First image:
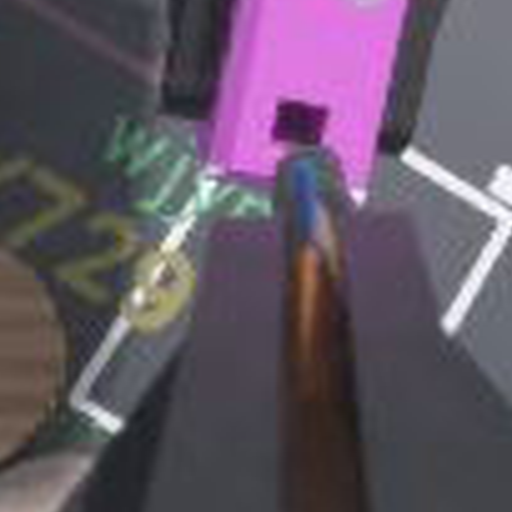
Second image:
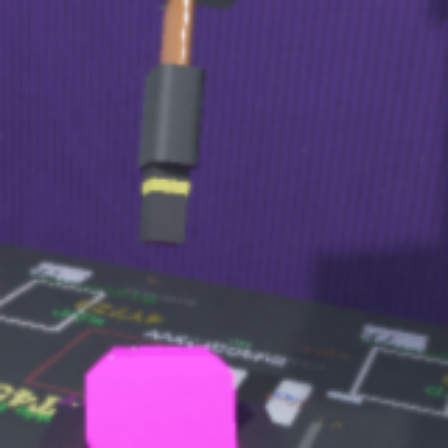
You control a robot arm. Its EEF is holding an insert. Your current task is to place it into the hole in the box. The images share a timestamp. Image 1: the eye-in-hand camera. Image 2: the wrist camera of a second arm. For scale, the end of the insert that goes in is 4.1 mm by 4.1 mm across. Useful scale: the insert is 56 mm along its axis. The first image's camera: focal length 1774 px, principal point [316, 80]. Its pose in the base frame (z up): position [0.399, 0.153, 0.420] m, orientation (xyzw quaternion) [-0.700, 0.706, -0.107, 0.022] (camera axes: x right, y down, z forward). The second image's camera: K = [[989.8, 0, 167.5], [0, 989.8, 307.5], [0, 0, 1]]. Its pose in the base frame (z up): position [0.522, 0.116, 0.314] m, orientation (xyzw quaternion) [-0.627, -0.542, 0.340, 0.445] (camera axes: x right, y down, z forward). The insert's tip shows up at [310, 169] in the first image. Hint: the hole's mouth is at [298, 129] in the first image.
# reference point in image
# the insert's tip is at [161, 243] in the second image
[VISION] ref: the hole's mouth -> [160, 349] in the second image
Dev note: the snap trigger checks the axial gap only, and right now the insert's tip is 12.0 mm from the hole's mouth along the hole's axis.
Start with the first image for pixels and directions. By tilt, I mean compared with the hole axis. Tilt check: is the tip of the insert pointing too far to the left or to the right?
right
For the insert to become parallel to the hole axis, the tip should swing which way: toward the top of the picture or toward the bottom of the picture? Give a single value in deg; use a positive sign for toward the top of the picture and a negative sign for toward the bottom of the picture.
-1
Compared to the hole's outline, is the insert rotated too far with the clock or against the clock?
against
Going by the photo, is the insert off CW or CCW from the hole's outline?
It's off 16° CCW.
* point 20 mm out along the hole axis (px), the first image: [326, 189]
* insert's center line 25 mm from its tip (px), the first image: [313, 274]
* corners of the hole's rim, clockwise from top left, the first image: [278, 99], [329, 108], [318, 158], [267, 149]
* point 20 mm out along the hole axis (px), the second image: [157, 171]
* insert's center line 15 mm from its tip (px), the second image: [171, 111]
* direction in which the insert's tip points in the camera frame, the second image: [-0.08, 1.00, -0.04]
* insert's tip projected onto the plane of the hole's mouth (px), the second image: [162, 349]
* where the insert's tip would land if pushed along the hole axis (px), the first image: [294, 135]
